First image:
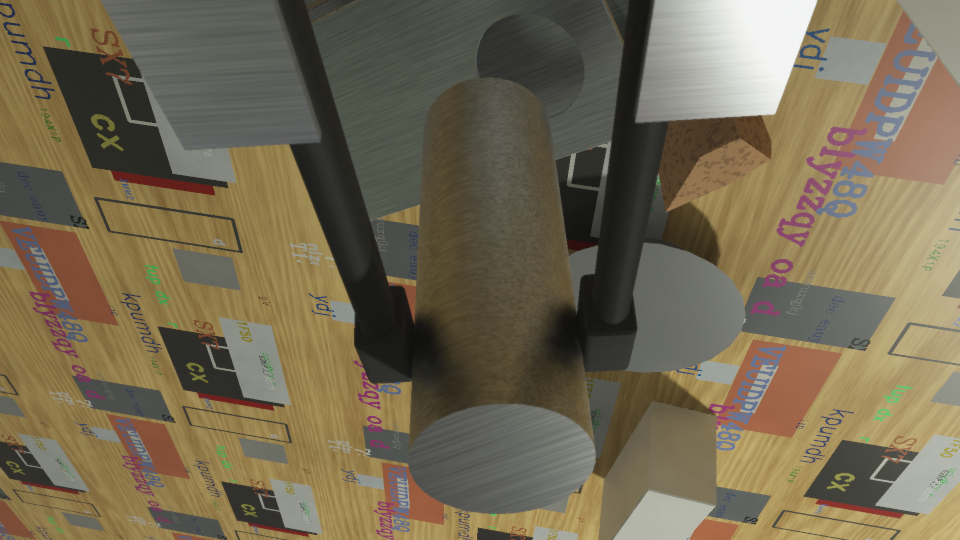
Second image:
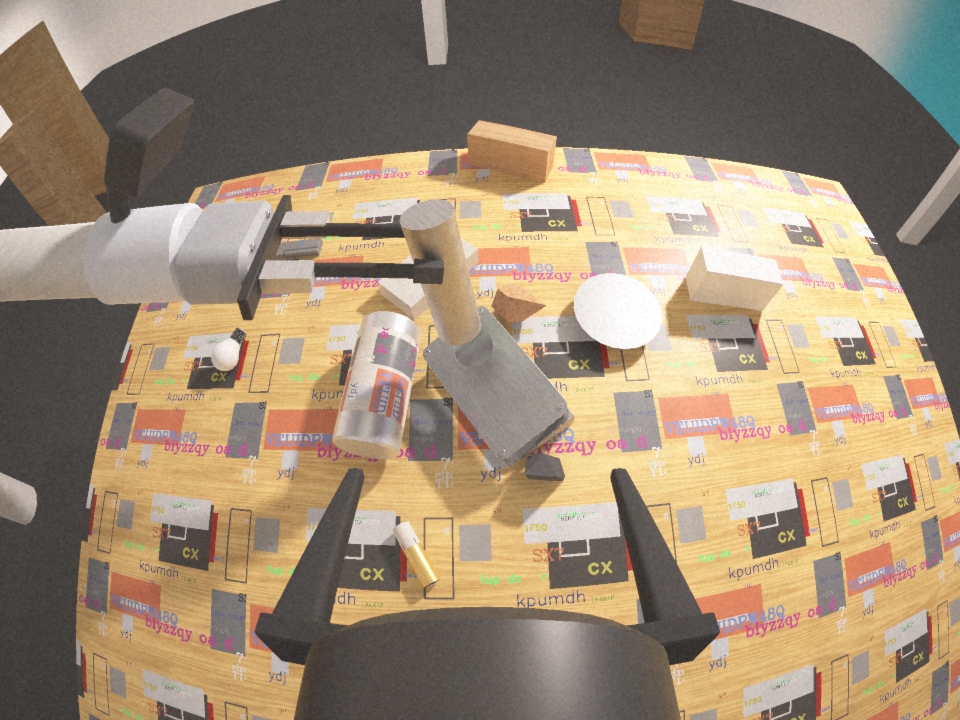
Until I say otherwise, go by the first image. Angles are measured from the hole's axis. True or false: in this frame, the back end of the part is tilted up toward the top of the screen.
False
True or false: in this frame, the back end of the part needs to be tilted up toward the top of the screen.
True
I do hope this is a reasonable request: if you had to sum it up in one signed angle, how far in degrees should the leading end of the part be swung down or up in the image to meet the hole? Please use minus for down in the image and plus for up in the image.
-6°
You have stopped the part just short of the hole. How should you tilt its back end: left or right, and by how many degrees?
Left, 18°
